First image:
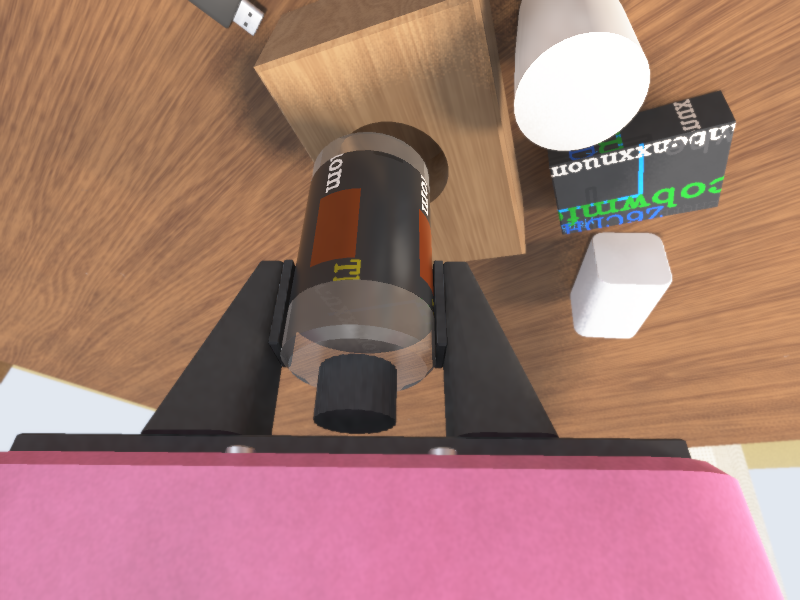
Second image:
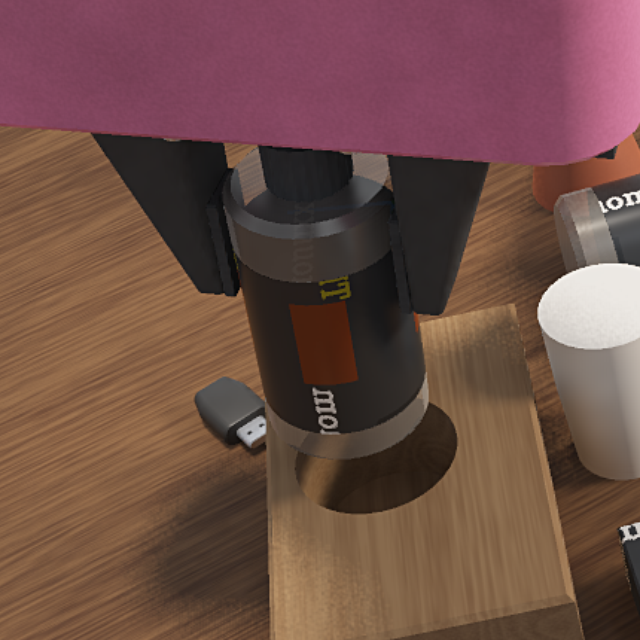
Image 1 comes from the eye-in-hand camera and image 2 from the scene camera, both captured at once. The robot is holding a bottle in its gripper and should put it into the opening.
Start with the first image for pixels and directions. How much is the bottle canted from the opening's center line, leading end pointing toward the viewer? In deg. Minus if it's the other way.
-1
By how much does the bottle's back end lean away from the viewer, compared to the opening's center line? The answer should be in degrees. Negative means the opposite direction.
-1
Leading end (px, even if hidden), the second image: (349,407)
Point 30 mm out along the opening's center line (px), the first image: (379,240)
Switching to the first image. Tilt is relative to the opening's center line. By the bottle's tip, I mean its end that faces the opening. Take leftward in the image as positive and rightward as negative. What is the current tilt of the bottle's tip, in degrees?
6°
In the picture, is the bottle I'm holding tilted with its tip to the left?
Yes
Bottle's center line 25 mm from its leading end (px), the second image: (335,323)
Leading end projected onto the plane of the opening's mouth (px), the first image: (375,158)
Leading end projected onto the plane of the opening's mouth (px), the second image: (358,436)
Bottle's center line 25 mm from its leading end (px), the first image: (367,239)
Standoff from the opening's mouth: 9 mm
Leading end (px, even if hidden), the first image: (371,177)
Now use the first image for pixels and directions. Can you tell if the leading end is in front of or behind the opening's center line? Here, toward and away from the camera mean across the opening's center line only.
In front
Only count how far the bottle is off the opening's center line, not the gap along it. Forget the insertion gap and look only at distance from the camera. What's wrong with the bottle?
Too close to the camera.
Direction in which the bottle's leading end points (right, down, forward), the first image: [0.01, -0.84, 0.54]
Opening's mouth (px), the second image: (375,452)
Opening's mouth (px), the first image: (392,171)
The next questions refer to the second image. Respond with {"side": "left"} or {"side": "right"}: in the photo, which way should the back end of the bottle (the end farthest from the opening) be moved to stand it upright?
{"side": "left"}
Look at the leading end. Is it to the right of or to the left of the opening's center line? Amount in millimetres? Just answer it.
3 mm left
